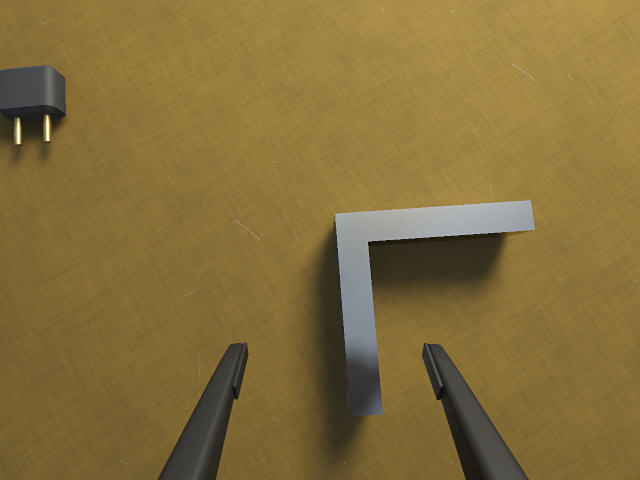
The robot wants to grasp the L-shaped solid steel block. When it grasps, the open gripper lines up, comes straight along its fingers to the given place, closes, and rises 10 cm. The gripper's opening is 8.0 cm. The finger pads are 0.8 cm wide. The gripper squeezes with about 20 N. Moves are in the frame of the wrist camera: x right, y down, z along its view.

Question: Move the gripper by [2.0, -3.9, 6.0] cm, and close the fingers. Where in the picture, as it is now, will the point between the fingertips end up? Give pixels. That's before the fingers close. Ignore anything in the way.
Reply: [362, 257]

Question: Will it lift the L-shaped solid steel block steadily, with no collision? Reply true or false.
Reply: true
